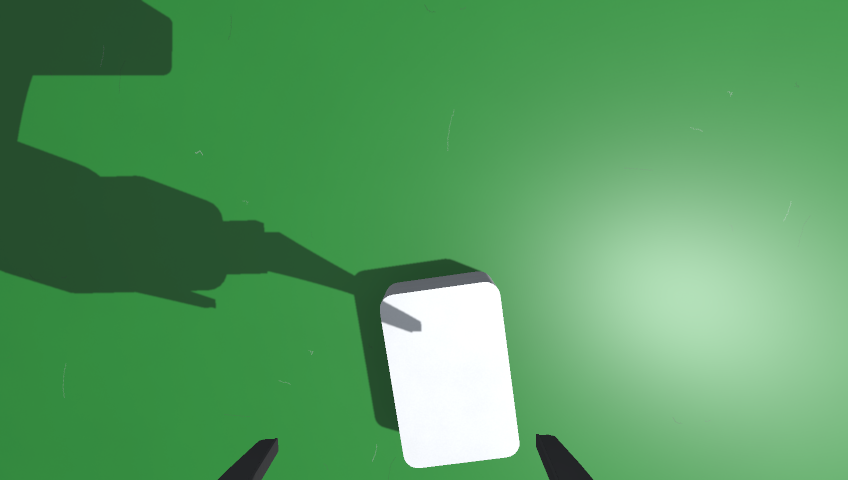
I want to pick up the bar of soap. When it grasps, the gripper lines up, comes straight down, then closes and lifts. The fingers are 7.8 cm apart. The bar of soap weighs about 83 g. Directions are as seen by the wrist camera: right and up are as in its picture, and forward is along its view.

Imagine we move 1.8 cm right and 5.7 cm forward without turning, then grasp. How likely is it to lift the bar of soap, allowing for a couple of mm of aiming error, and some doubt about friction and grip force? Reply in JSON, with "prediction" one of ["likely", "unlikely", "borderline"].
{"prediction": "unlikely"}

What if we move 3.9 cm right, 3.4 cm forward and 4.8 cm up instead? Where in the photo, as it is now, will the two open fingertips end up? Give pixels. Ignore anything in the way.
(410, 276) and (615, 271)

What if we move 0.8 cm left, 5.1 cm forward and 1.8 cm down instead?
(301, 427) and (485, 424)

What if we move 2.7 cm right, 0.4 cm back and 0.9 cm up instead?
(365, 421) and (632, 417)
